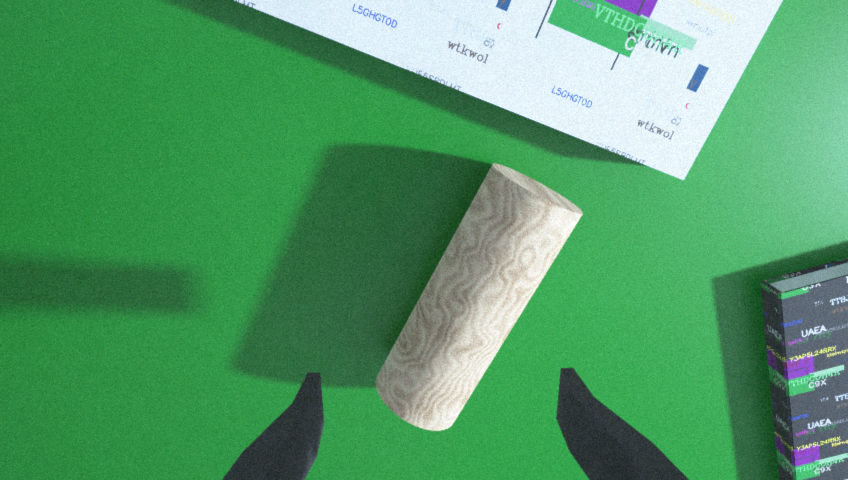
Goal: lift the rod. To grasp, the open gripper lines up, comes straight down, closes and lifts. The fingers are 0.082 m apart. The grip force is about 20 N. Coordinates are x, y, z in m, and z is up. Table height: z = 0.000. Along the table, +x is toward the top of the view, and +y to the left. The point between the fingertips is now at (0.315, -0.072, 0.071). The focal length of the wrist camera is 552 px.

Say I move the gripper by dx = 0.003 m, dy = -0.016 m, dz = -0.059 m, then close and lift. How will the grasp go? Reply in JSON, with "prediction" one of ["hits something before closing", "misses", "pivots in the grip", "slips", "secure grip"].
{"prediction": "secure grip"}
